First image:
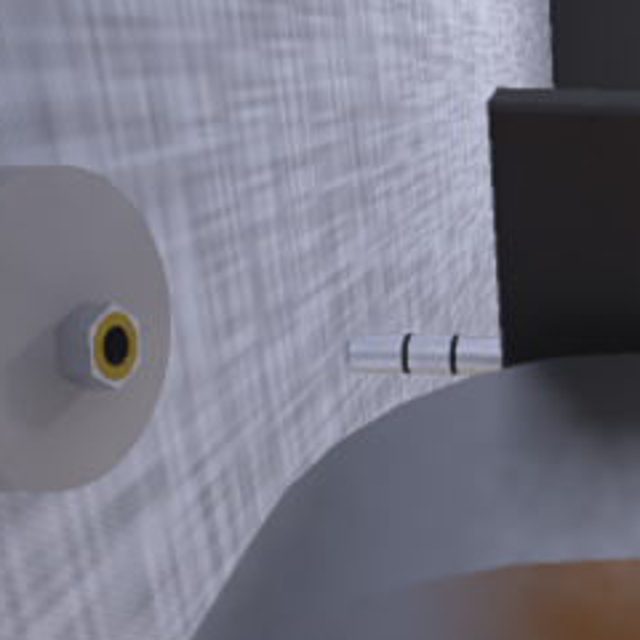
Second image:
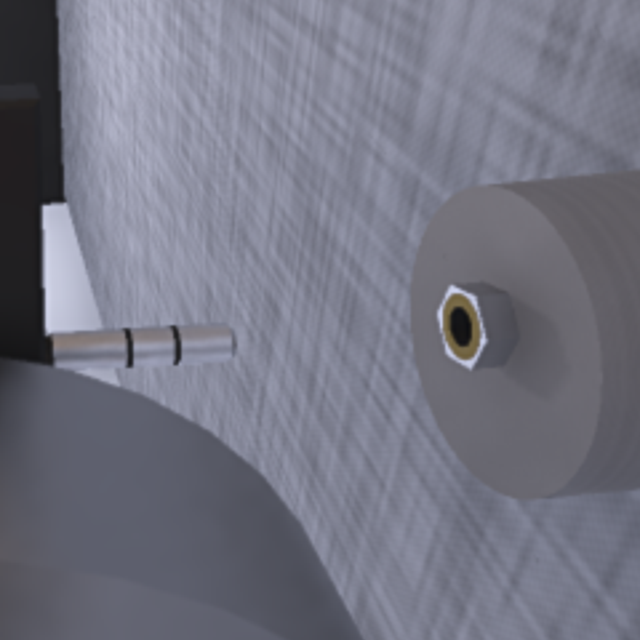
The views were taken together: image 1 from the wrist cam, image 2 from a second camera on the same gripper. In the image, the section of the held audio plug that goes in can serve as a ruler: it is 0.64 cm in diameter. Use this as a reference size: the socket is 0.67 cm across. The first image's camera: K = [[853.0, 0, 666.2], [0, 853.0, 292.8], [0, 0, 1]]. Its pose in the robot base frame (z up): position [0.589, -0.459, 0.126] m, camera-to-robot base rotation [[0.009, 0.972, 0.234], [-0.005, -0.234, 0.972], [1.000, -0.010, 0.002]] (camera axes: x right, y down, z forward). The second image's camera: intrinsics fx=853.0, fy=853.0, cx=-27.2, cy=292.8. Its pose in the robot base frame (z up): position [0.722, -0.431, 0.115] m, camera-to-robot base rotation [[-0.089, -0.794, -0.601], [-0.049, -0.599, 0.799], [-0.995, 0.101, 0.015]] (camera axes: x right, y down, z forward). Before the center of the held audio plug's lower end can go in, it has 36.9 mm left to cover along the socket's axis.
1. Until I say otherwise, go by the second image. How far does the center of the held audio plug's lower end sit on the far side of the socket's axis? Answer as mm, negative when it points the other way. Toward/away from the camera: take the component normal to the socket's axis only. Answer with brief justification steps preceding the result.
The second image: tip at [232, 341], socket at [460, 326]
The first image: tip at [349, 352], socket at [116, 346]
Let g be the gap along the axis, d the offset away from the second image's camera, and s the offset downward in the second image
s ≈ -1.2 mm
In the second image it looks 32.0 mm out along the axis: 0.88 g + 0.48 d = 32.0
In the first image it looks 1.4 mm across the axis (down is positive): -0.86 d - 0.52 s = 1.4
Solving: g = 36.9 mm, d = -0.9 mm
Final answer: -0.9
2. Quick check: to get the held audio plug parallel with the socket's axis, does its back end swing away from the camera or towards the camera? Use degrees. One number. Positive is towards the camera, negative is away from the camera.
-1
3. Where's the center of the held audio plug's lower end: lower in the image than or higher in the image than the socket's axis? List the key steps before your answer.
Tip at [232, 341], socket at [460, 326]
Gap along the axis ≈ 36.9 mm
Pushed straight in, it lands at [462, 318]
Its miss has a component of 7.7 px up in the image
Scale that way ≈ 6.26 px/mm
Offset = 7.7 / 6.26 = 1.2 mm
Final answer: Higher
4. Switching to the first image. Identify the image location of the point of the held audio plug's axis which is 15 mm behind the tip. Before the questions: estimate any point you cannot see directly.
[444, 354]
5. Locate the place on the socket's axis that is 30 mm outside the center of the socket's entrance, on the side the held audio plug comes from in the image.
[305, 344]
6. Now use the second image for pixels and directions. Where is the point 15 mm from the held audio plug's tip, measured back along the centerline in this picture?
[139, 347]
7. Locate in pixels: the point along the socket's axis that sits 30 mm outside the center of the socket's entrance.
[274, 345]
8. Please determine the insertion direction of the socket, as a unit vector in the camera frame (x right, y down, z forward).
[0.99, -0.10, -0.01]
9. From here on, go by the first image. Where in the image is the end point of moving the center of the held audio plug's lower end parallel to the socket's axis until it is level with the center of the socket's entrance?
[118, 355]
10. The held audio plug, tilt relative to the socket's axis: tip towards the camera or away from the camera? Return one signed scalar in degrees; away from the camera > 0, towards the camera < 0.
-2
